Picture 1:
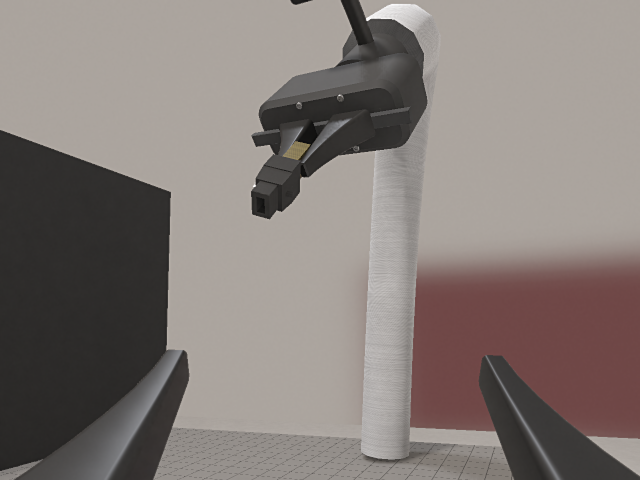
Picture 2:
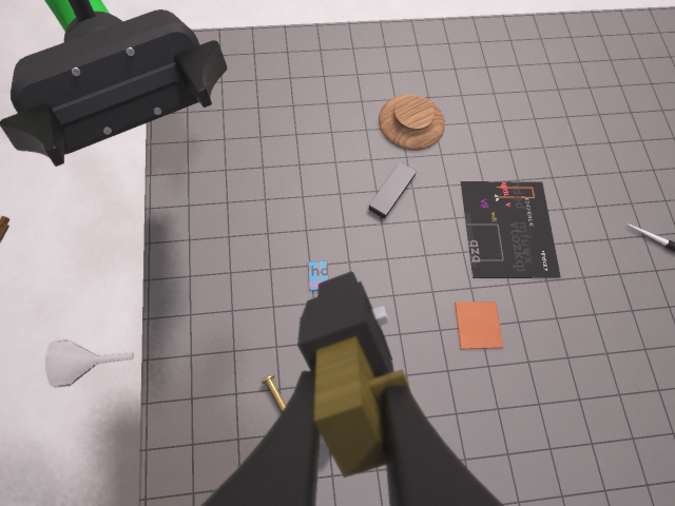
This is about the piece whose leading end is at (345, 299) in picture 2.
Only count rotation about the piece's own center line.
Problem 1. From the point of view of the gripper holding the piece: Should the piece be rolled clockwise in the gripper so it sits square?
yes
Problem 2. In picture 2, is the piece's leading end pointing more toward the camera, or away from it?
away
